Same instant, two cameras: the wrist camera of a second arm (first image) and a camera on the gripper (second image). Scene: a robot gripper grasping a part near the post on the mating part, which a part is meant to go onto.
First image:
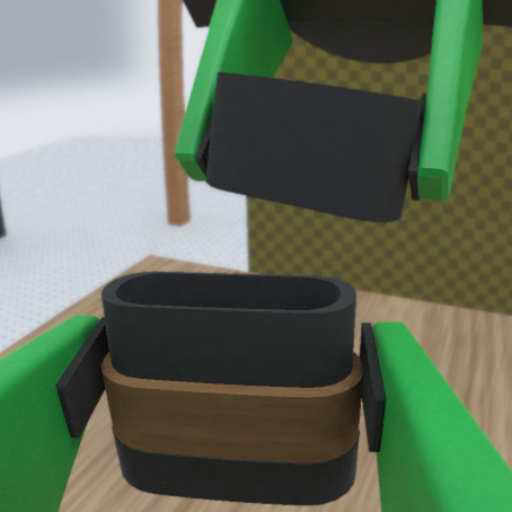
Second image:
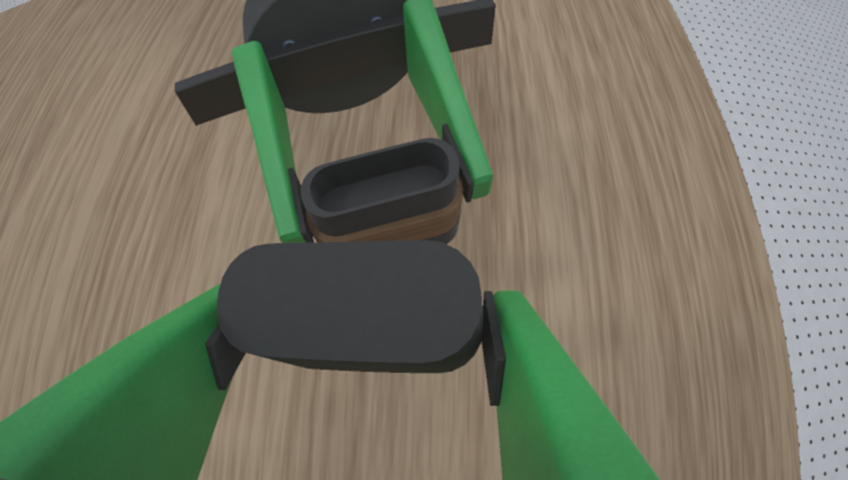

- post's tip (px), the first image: [225, 290]
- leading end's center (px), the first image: [301, 197]
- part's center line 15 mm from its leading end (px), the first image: [309, 135]
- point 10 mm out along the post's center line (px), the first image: [223, 234]
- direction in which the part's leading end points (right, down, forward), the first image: [-0.13, 0.93, 0.33]
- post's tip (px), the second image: [379, 175]
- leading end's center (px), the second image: [374, 326]
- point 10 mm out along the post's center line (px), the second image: [376, 156]
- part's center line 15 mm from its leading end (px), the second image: [357, 313]
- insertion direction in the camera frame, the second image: [0.01, 0.39, 0.92]
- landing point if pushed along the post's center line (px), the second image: [377, 332]
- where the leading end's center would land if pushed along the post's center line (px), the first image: [300, 227]
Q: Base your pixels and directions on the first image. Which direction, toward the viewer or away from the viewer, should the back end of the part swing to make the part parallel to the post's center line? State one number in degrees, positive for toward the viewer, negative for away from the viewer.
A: -1
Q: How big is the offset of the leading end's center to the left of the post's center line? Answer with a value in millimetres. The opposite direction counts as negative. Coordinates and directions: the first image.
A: -15.3
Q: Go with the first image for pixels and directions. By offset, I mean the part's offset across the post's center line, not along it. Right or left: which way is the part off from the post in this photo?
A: It's off to the right.
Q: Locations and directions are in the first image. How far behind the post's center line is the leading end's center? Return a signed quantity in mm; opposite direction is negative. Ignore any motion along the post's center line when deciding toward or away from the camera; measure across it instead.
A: 40.4
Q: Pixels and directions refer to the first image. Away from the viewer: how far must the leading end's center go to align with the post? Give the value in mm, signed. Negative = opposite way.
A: -40.4
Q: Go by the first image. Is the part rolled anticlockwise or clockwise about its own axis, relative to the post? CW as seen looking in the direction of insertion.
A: clockwise
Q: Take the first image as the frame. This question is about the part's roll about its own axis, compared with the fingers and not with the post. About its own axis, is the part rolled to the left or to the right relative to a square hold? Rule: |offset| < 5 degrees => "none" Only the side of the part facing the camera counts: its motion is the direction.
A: none
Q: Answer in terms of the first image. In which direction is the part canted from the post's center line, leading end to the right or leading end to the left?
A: left
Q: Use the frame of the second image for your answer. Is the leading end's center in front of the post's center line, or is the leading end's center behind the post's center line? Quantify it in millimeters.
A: in front, 41.7 mm
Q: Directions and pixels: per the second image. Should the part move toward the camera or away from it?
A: away
